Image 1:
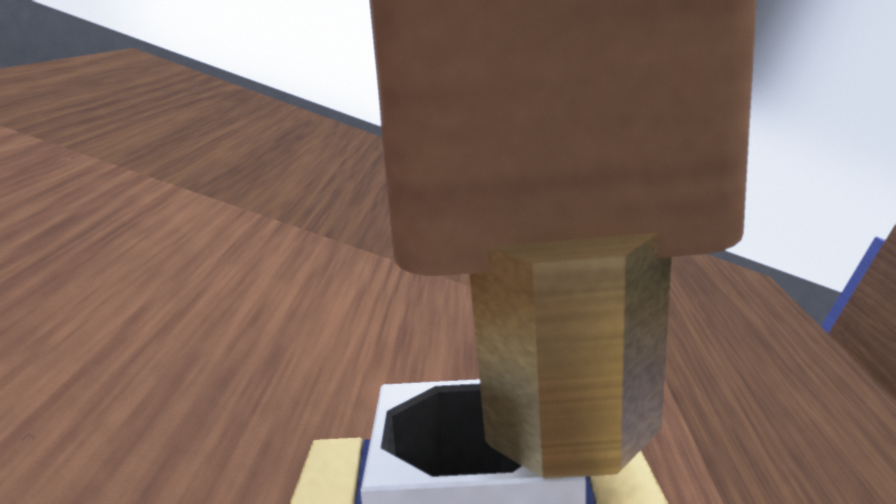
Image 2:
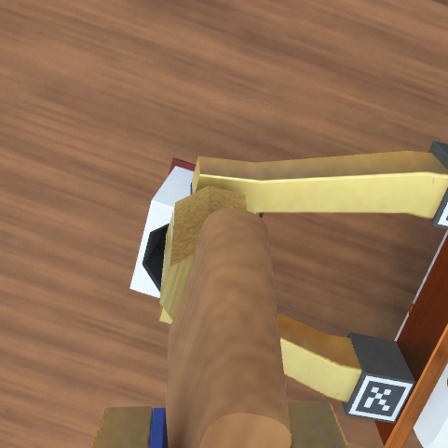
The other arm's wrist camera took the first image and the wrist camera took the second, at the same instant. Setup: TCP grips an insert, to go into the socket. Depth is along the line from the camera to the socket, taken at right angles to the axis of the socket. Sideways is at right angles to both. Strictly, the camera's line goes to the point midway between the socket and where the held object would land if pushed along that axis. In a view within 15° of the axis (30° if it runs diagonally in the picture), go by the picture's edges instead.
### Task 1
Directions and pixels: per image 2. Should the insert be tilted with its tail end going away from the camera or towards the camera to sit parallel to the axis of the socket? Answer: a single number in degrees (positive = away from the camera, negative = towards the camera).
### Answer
-1
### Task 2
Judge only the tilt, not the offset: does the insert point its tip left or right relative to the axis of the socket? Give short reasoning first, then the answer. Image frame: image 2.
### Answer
Tip at [214, 226]
50 mm back along its center line: [218, 358]
If it were straight, that would be at [168, 335]
The difference has a component of 54.6 px right
At about 5.46 px/mm, that's 54.6 / 5.46 = 10.0 mm
Its tail end leans asin(10.0 / 50) = 12° that way, so its tip points left
Answer: Left
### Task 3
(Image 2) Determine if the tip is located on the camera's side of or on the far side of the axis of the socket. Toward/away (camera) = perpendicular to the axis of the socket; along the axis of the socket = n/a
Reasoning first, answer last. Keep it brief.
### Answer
Image 2: tip at [214, 226], socket at [189, 262]
Image 1: tip at [568, 417], socket at [469, 424]
Let g be the gap along the axis, d the offset away from image 2's camera, and s the offset to the right in image 2
s ≈ 2.2 mm
In image 2 it looks -10.6 mm out along the axis: 0.49 g + 0.87 d - 0.01 s = -10.6
In image 1 it looks 0.2 mm out along the axis: 0.86 g + 0.06 d - 0.5 s = 0.2
Solving: g = 2.5 mm, d = -13.5 mm
Answer: Camera's side
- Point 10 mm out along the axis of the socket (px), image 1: [465, 358]
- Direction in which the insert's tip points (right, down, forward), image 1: [0.10, 0.88, 0.47]
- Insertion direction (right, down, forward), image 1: [0.06, 0.96, 0.29]
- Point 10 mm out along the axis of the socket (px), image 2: [181, 280]
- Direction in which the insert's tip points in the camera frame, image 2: [-0.02, -0.49, 0.87]
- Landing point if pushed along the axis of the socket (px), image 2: [215, 223]
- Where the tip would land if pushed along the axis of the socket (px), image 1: [568, 433]
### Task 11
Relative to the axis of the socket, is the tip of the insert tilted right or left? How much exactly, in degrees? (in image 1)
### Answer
1 degree right
